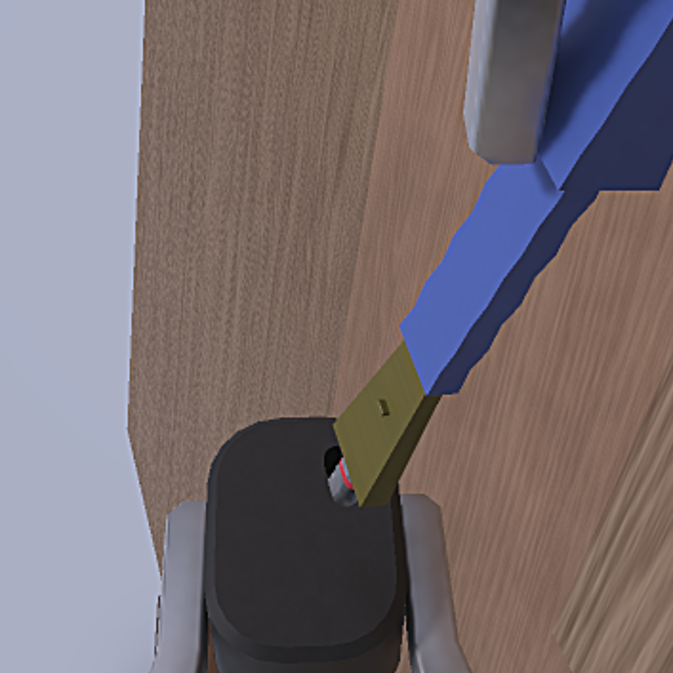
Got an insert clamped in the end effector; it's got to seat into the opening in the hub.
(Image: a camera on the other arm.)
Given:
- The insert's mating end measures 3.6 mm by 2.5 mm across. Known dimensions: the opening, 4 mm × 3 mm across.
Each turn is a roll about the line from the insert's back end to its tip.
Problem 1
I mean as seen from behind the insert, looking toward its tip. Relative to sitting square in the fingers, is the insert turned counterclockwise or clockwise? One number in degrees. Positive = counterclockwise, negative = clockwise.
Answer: +14.7
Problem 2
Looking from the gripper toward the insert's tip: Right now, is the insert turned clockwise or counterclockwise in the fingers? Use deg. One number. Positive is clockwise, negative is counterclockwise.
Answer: -14.7
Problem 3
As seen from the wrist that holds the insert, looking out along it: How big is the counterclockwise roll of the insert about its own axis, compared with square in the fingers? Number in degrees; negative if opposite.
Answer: +14.7
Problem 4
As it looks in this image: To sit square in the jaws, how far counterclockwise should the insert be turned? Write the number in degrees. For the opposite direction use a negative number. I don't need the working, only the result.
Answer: -14.7
